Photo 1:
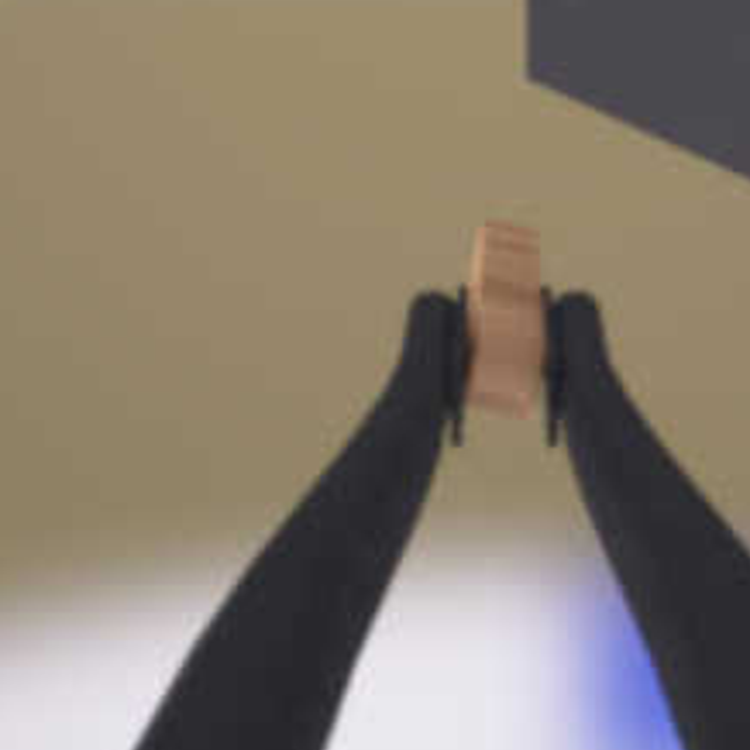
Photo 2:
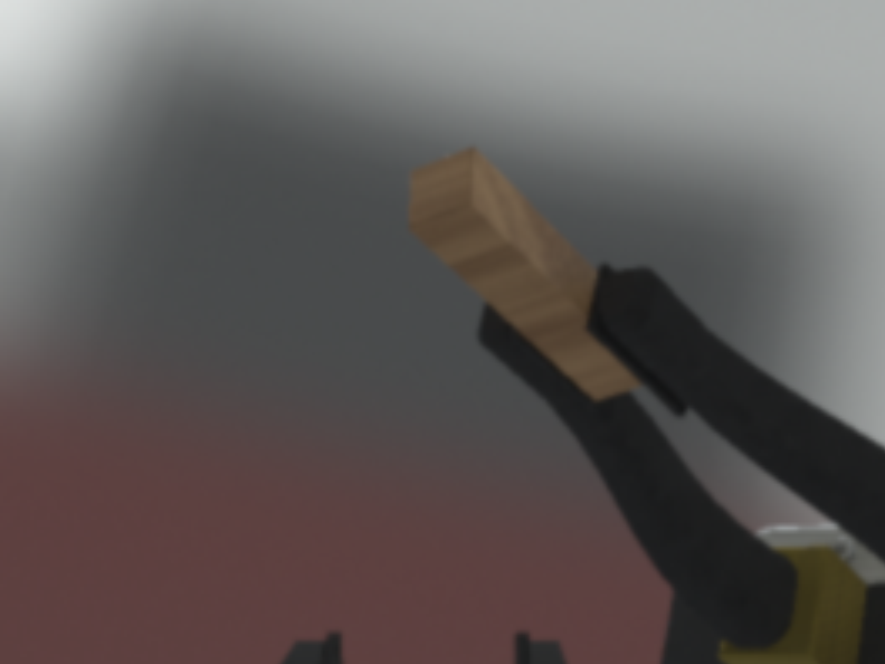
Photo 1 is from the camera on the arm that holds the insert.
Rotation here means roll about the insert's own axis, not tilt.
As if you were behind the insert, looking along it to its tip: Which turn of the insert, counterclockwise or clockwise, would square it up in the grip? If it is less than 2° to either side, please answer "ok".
counterclockwise
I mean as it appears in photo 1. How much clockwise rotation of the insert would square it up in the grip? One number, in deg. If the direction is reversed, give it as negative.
-14
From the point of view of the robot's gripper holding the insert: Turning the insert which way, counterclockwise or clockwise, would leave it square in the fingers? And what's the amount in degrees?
counterclockwise, 14°
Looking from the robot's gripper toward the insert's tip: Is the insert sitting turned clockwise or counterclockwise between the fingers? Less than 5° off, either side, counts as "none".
clockwise
